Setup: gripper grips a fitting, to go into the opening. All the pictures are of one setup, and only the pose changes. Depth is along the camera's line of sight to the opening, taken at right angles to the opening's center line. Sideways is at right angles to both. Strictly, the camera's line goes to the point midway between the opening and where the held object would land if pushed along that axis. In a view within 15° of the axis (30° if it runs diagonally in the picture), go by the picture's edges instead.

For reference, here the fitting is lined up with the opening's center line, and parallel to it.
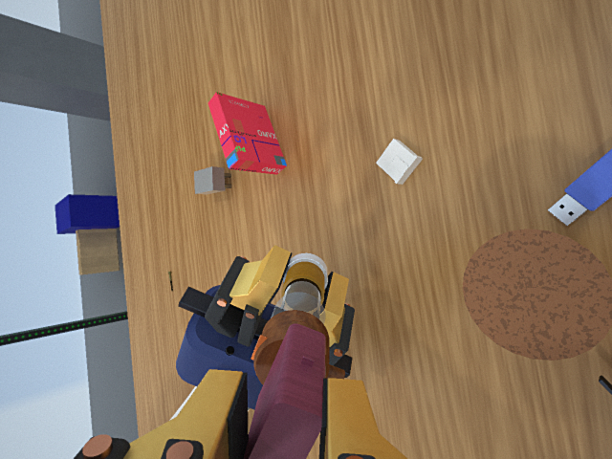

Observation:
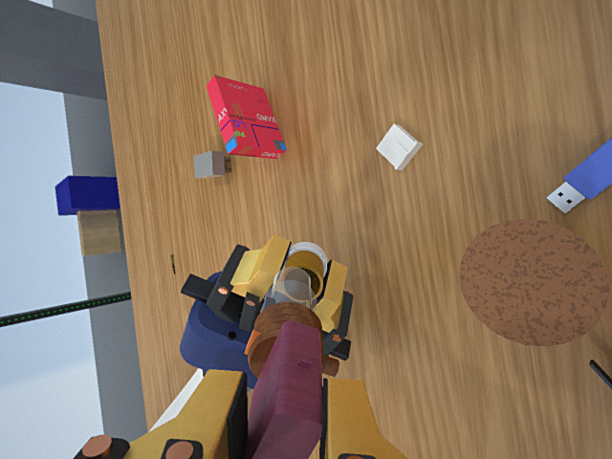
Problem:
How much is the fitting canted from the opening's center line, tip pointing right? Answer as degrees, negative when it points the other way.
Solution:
-4
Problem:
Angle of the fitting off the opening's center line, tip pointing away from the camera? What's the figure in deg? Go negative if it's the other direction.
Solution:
-2
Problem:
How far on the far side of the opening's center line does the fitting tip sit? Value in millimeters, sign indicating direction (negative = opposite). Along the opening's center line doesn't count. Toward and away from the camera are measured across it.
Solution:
-4
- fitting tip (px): (292,281)
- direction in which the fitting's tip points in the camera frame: [0.01, -0.39, 0.92]

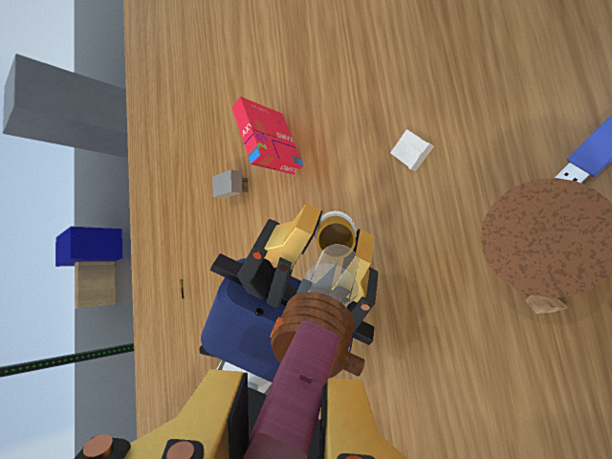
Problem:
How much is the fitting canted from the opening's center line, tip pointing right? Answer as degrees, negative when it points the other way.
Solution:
14
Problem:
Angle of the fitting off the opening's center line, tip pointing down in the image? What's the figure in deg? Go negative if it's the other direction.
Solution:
-23
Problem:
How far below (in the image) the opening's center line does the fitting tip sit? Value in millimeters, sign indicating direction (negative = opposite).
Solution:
2
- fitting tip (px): (340,259)
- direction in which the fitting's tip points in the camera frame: [0.29, -0.55, 0.78]

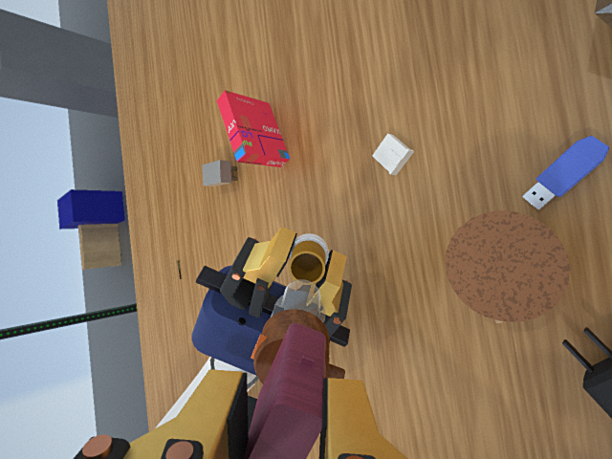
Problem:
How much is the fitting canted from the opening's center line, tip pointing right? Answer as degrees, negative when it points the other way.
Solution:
0
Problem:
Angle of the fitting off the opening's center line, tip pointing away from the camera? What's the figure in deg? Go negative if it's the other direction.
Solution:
0
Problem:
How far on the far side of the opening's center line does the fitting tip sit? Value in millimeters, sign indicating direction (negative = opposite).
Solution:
0
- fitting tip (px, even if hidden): (302,295)
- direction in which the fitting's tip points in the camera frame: [0.07, -0.30, 0.95]

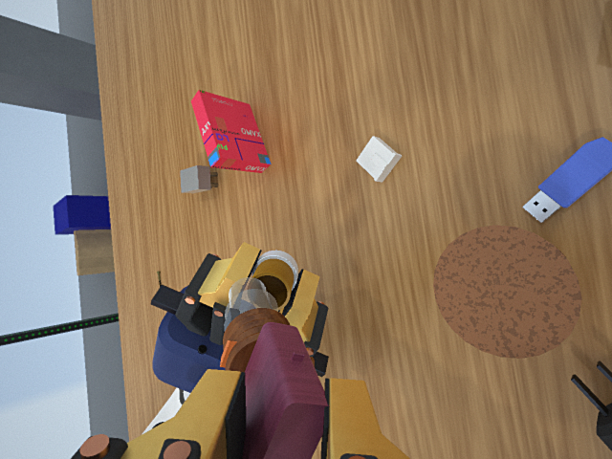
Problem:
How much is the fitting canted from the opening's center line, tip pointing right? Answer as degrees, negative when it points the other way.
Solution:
-19
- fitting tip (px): (247,293)
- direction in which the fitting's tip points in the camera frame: [-0.27, -0.32, 0.91]

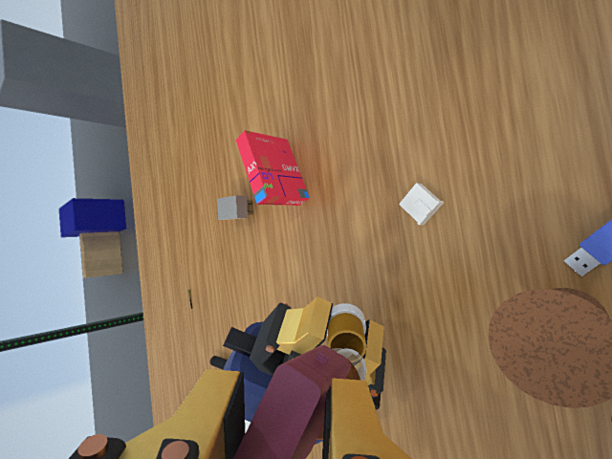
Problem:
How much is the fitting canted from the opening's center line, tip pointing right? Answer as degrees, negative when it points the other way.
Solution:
14
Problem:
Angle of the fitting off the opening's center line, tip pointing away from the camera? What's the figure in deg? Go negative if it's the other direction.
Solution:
28
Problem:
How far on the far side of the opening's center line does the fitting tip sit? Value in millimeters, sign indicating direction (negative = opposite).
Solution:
-5
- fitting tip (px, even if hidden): (348,367)
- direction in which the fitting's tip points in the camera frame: [0.33, 0.16, 0.93]
